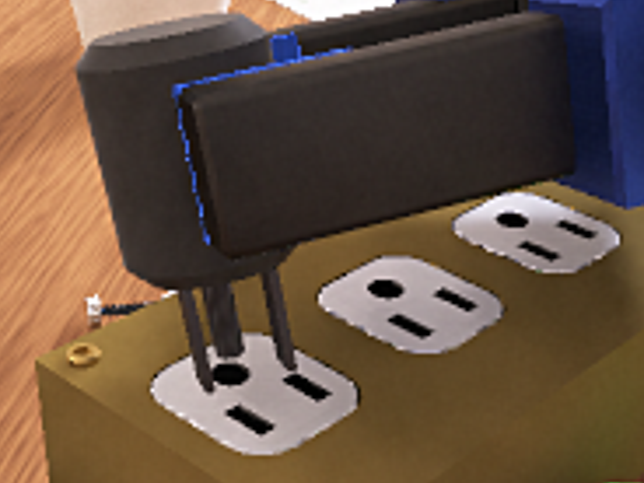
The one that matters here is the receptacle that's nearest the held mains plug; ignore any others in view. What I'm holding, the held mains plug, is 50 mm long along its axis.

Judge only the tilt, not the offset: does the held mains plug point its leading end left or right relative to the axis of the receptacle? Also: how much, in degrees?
11.7° right
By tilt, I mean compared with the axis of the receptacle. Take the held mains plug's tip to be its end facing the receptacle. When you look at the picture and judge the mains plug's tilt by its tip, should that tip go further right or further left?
The tip should go further left.
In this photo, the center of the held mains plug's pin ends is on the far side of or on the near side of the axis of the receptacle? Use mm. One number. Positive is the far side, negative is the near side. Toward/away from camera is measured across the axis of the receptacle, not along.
-2
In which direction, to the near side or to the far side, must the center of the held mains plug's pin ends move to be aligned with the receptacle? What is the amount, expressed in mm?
2 mm to the far side
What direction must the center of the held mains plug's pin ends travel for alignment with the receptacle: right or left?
right
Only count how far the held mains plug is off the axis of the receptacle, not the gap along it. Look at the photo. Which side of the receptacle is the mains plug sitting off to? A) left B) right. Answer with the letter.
A
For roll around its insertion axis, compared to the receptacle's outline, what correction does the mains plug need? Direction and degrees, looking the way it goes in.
Counterclockwise 29.4°
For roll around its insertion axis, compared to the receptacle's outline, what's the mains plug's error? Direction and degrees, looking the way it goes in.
Clockwise 29.4°
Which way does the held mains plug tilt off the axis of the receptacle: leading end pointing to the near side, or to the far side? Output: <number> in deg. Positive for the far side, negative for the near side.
-13.5
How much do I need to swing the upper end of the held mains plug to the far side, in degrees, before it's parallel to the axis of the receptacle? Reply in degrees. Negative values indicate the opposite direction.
-13.5
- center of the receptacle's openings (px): [255, 389]
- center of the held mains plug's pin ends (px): [239, 366]
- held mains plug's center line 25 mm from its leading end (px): [205, 208]
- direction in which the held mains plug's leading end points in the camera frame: [0.17, 0.89, 0.42]
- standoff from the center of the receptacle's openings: 6 mm
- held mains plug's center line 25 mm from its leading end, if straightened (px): [240, 220]
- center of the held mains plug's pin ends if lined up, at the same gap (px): [256, 357]
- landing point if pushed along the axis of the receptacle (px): [239, 397]
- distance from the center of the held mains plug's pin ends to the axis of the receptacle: 3 mm
